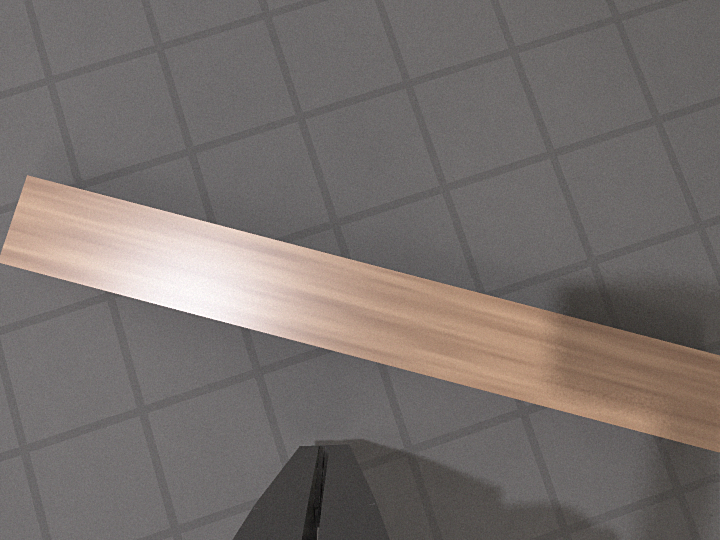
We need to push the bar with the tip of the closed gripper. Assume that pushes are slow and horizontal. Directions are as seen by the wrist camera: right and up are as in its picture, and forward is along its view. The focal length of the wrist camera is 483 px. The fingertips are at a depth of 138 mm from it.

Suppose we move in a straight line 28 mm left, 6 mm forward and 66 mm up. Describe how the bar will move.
It slides, and turns clockwise by about 15° (seen from above).

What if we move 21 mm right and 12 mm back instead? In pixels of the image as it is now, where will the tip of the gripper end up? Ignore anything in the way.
[403, 470]

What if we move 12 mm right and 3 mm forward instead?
[368, 449]
